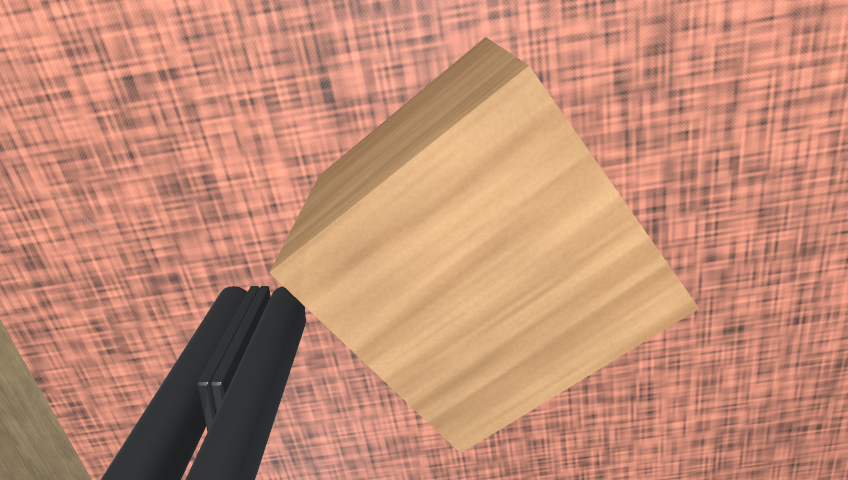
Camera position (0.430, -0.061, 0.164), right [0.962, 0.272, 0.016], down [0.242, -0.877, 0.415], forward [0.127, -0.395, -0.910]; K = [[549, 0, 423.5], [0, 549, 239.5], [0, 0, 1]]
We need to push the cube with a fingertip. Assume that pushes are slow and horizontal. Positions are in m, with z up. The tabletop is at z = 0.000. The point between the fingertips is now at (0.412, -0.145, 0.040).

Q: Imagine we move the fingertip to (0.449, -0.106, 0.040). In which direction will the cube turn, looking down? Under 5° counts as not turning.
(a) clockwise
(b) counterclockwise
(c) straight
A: a

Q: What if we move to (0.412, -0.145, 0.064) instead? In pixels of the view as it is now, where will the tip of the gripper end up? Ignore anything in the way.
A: (236, 366)

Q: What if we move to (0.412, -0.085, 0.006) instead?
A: (328, 62)
